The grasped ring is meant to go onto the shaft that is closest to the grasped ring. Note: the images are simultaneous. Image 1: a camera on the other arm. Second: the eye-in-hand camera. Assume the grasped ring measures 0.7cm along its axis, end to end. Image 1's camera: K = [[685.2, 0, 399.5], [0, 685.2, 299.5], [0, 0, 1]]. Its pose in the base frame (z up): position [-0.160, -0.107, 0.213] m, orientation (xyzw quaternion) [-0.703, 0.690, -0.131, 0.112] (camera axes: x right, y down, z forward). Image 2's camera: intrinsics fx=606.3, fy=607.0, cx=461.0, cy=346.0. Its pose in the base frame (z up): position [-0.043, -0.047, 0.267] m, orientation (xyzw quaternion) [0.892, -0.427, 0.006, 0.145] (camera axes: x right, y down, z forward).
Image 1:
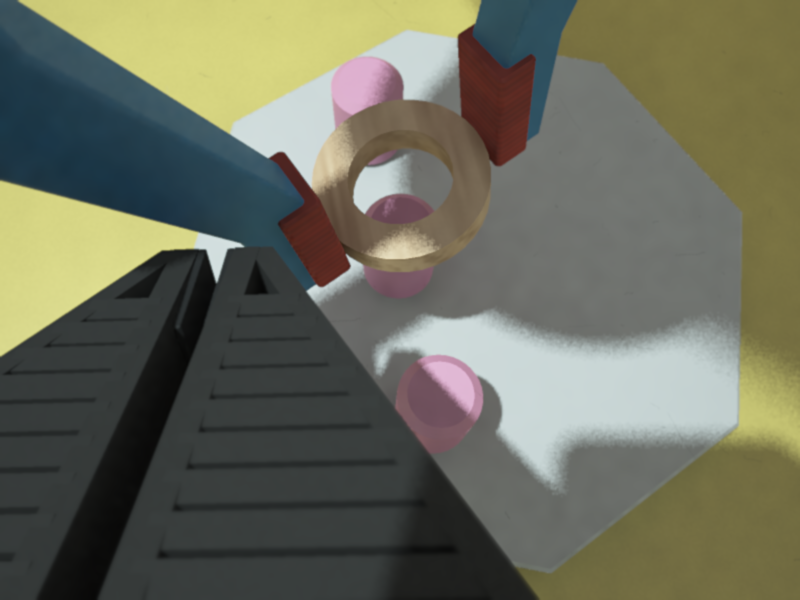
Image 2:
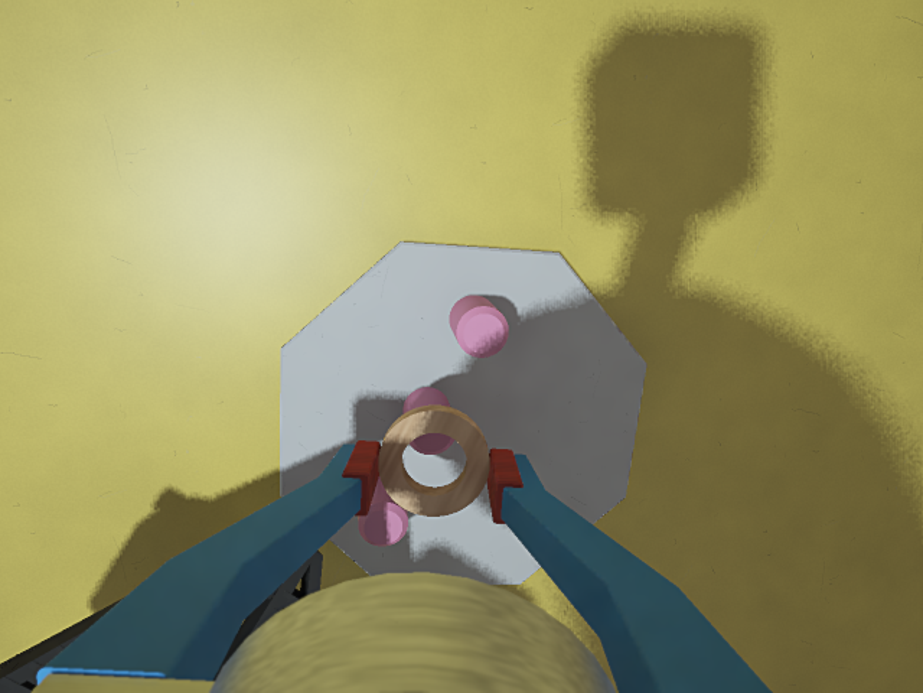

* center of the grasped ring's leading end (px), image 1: (403, 192)
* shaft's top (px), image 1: (401, 224)
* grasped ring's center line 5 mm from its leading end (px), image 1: (401, 180)
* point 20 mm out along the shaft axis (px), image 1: (404, 177)
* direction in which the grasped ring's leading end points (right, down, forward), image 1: [0.11, 0.33, 0.94]
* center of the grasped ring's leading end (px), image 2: (434, 456)
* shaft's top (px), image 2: (431, 433)
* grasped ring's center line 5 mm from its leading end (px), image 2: (434, 462)
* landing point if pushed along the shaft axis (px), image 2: (430, 436)
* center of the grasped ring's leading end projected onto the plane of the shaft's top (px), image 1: (401, 229)
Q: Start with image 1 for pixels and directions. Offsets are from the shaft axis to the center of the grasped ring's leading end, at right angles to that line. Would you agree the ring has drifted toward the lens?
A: Yes
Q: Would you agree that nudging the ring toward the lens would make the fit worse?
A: Yes
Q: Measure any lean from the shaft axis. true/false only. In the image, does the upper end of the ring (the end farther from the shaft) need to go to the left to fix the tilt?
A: false
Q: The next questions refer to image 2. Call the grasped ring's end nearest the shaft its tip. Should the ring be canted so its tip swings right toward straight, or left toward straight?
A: Left
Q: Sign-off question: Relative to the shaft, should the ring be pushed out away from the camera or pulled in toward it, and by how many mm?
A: In toward the camera, 0.7 mm
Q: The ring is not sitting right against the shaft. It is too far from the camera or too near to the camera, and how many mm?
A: Too far from the camera, by 0.7 mm.
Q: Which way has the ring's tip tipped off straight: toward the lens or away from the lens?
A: Away from the lens, by 6°.
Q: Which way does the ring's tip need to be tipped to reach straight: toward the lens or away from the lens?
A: Toward the lens, by 6°.
